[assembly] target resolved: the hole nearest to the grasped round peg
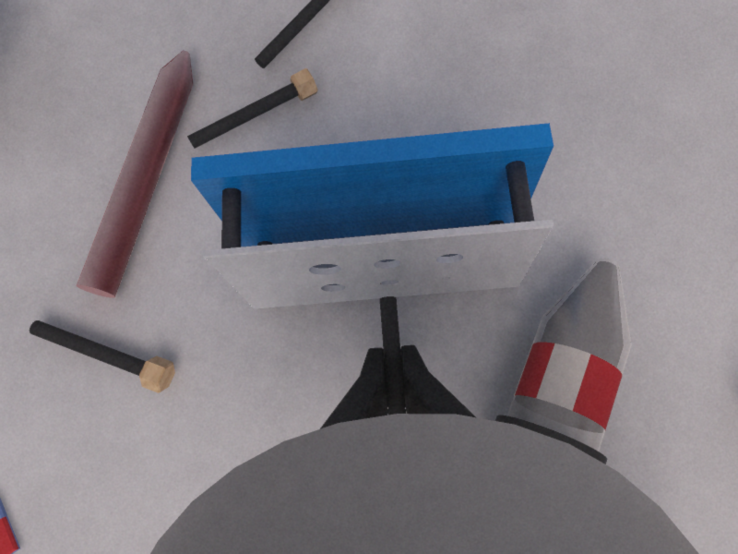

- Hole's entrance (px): [389, 283]
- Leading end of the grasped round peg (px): [387, 298]
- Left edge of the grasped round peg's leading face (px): [379, 299]
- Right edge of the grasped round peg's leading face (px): [396, 297]
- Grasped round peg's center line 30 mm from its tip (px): [396, 402]
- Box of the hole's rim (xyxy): [380, 280, 398, 285]
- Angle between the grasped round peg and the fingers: 63 degrees
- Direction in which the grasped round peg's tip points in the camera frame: [-0.07, -0.96, 0.28]
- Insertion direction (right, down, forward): [-0.07, -0.95, 0.32]
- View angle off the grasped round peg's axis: 76 degrees
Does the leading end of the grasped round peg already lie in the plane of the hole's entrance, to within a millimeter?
No
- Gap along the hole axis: 5.0 mm
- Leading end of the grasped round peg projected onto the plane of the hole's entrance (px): [386, 282]
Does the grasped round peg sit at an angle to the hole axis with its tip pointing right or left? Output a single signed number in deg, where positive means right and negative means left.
0
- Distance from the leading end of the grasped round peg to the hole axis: 1.1 mm
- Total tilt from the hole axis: 2 degrees
